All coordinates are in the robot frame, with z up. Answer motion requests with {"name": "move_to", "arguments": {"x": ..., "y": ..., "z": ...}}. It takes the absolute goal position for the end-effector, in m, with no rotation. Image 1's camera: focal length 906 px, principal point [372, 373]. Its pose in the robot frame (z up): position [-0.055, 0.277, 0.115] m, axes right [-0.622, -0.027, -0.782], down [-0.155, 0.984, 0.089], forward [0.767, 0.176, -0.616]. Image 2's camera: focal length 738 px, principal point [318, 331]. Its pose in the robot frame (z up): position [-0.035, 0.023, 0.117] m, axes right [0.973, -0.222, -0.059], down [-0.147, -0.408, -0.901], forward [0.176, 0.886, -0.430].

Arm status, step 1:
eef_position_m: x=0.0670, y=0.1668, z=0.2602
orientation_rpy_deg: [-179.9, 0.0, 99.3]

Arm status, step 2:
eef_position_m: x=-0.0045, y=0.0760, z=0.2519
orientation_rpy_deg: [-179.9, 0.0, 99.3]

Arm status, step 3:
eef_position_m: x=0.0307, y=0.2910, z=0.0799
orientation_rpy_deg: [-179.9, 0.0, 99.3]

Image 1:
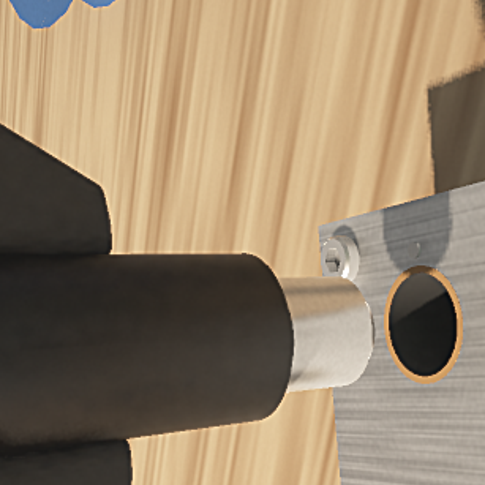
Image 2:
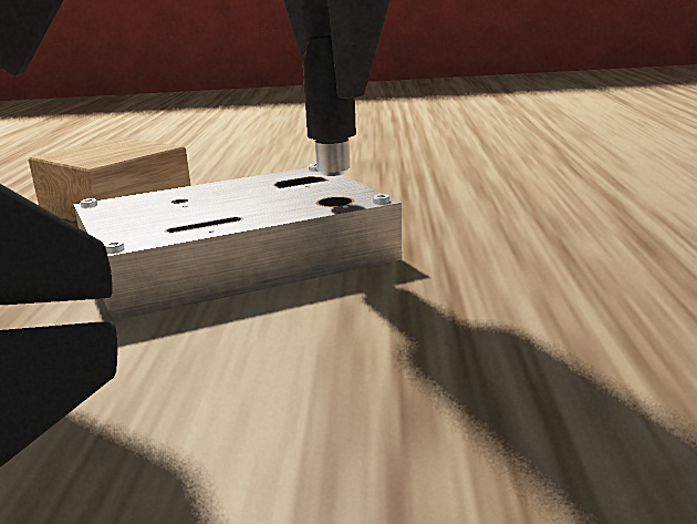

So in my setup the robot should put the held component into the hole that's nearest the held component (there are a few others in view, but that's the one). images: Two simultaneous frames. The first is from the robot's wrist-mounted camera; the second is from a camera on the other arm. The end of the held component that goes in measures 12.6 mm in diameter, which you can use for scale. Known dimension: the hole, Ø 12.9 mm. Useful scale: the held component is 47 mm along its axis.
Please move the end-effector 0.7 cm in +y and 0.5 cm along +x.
{"name": "move_to", "arguments": {"x": 0.0357, "y": 0.2980, "z": 0.0799}}
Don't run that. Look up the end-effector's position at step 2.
x=-0.0045, y=0.0760, z=0.2519
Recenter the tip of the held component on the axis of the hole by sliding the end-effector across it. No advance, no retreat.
{"name": "move_to", "arguments": {"x": 0.0307, "y": 0.2910, "z": 0.0799}}
